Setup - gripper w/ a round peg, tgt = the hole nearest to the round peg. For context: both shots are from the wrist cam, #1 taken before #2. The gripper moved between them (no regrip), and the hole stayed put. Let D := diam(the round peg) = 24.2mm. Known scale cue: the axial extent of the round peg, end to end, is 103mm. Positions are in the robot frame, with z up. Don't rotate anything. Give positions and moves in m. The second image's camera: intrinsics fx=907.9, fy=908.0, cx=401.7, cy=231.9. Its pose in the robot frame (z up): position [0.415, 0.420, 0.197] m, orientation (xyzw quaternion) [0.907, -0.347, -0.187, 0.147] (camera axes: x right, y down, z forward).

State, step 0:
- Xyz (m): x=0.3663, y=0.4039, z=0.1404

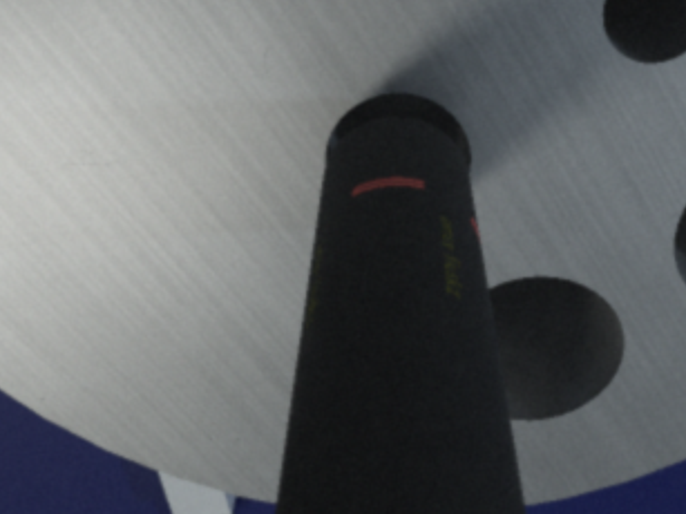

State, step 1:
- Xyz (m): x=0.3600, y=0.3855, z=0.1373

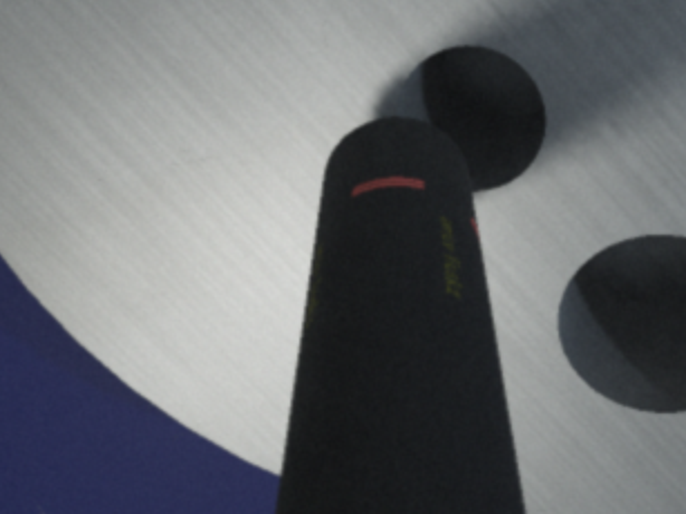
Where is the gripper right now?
x=0.3600, y=0.3855, z=0.1373

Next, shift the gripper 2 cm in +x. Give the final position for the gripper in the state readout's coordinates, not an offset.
x=0.3800, y=0.3855, z=0.1373

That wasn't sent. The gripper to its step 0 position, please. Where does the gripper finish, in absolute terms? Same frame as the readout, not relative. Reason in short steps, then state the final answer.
Now at x=0.3600, y=0.3855, z=0.1373
Move by x=0.0063, y=0.0184, z=0.0031
x: 0.3600 + 0.0063 = 0.3663
y: 0.3855 + 0.0184 = 0.4039
z: 0.1373 + 0.0031 = 0.1404
So: x=0.3663, y=0.4039, z=0.1404
